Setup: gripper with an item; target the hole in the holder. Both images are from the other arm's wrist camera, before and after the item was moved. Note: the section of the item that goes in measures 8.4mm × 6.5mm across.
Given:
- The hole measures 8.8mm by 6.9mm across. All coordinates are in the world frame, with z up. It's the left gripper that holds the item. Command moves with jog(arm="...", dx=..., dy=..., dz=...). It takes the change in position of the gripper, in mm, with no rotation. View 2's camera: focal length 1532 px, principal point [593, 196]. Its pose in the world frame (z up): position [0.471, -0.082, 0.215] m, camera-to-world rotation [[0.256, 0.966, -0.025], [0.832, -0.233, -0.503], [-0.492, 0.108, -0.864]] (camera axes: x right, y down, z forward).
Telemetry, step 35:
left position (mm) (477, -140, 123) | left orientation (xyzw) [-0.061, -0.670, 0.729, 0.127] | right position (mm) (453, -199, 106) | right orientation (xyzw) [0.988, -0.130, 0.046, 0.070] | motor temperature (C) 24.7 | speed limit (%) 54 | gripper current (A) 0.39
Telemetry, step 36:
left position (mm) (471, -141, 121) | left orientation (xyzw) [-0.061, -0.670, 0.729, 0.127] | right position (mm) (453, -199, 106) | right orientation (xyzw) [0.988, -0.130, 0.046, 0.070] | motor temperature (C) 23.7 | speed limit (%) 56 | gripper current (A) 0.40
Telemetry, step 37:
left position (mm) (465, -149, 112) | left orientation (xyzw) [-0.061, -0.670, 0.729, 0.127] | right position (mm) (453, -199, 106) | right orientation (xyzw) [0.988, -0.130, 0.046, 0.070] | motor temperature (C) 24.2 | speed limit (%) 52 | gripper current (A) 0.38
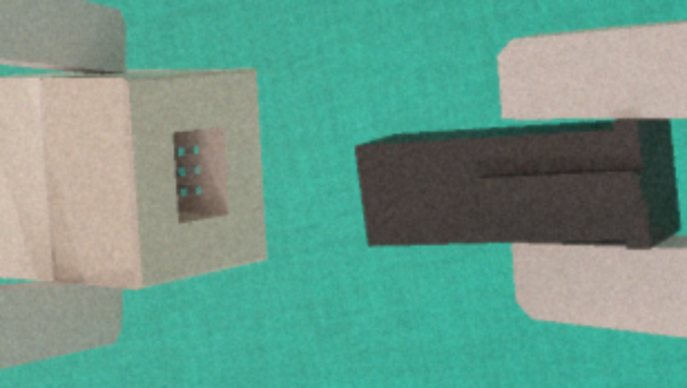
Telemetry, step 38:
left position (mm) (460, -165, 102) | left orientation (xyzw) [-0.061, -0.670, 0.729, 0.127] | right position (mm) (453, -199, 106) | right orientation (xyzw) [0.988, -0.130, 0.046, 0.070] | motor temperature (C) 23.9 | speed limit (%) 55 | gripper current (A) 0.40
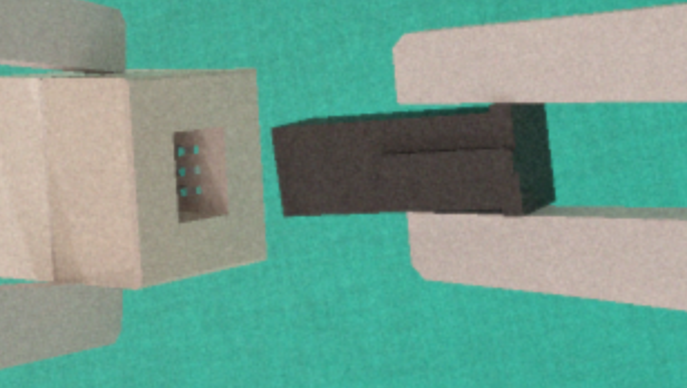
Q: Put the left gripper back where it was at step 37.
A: jog(arm="left", dx=5, dy=16, dz=10)
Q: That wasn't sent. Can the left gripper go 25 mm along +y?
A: jog(arm="left", dx=0, dy=25, dz=0)
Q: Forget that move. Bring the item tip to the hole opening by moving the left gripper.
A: jog(arm="left", dx=-2, dy=-10, dz=1)
